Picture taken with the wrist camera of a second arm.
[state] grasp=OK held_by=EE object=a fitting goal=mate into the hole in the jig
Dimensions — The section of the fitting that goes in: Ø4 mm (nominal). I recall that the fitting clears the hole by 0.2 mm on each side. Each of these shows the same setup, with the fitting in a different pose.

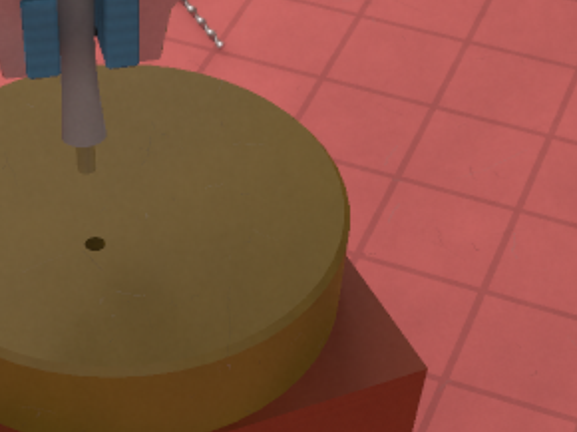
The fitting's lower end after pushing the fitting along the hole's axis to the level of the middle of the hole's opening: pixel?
[89, 224]

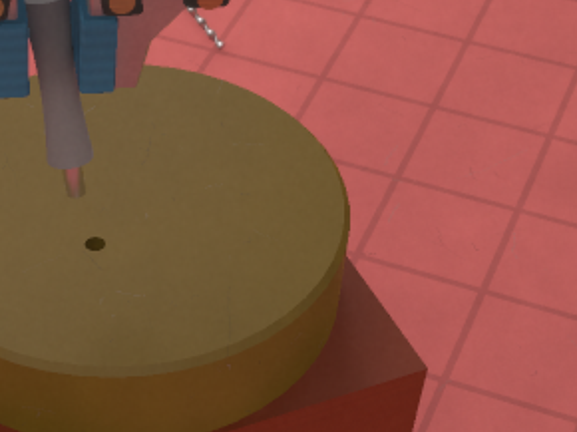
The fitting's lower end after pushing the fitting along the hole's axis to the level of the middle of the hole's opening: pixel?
[81, 271]

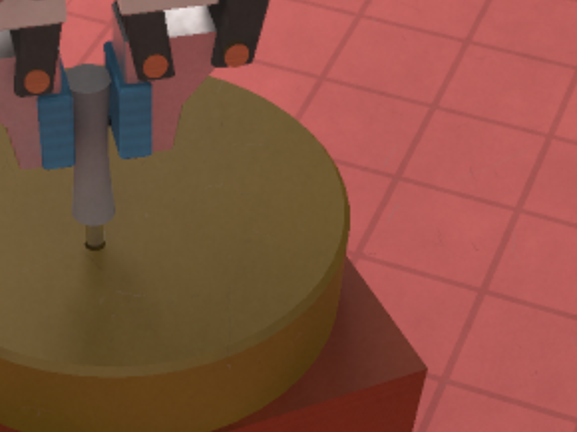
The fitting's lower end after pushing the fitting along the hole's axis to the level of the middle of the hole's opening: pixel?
[95, 244]

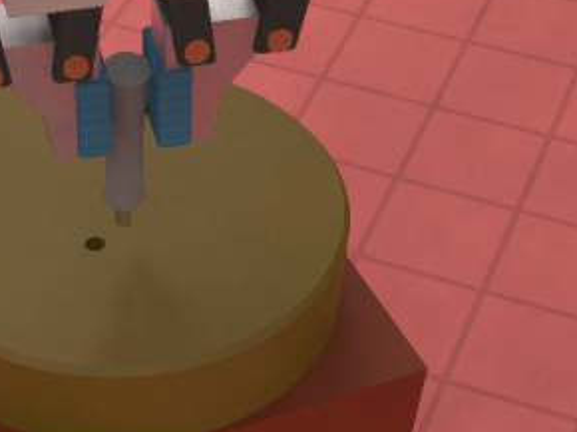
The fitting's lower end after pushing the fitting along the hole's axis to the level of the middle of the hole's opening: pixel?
[124, 244]

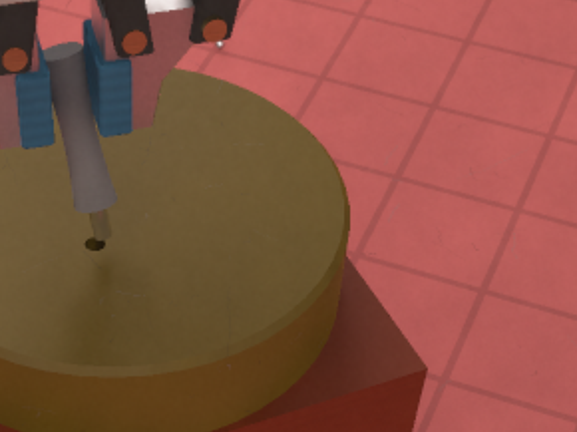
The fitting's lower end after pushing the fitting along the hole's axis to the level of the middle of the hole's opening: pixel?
[104, 249]

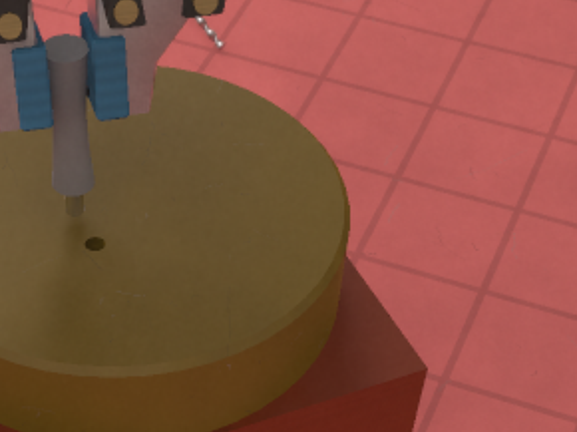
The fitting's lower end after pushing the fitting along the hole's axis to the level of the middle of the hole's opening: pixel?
[75, 217]

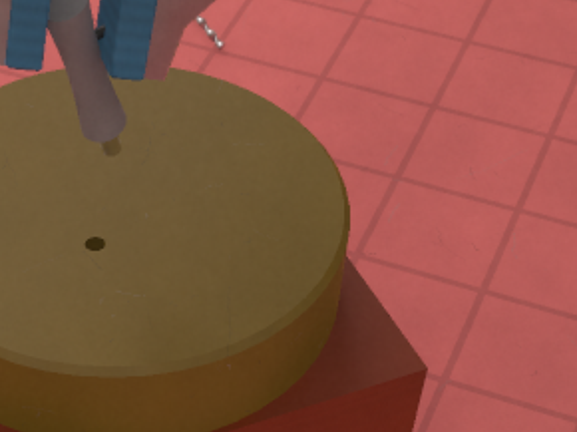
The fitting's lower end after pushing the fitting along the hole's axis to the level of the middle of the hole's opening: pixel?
[115, 240]

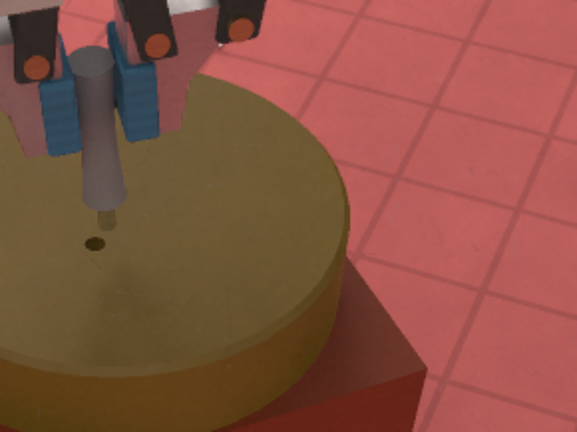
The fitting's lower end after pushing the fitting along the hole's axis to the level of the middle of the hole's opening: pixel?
[108, 248]
